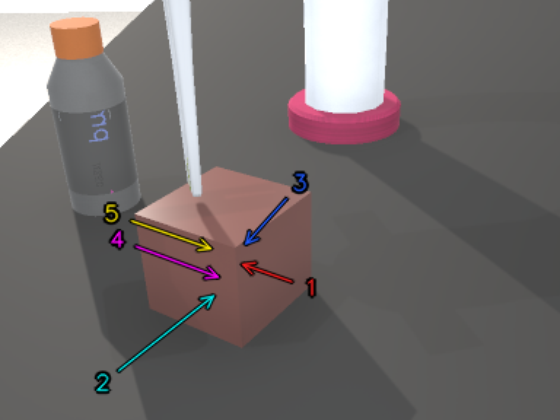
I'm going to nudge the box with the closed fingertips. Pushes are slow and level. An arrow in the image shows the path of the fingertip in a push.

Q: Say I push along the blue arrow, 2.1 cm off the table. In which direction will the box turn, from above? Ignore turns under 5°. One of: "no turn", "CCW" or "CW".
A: no turn
